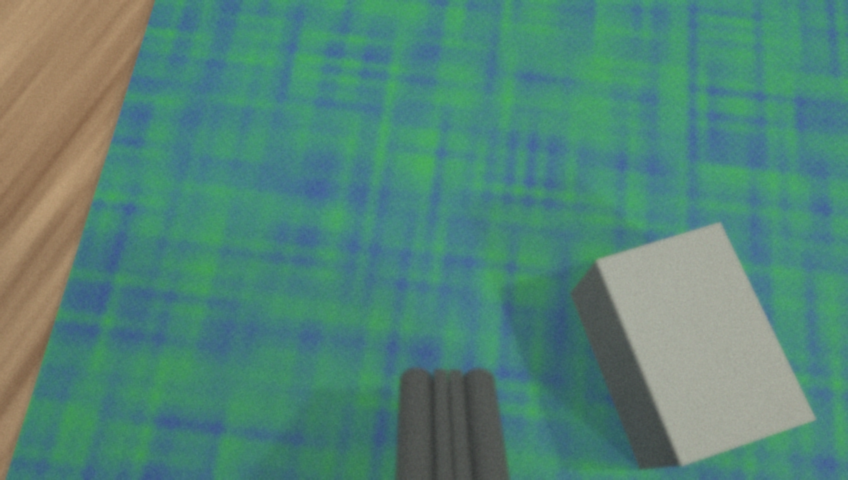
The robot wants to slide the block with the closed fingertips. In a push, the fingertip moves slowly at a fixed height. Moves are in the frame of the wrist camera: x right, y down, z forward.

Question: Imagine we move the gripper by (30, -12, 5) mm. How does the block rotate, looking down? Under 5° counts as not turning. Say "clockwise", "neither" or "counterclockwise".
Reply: clockwise

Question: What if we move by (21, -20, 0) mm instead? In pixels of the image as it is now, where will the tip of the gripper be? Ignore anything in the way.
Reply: (590, 280)

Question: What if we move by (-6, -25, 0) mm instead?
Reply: (406, 250)
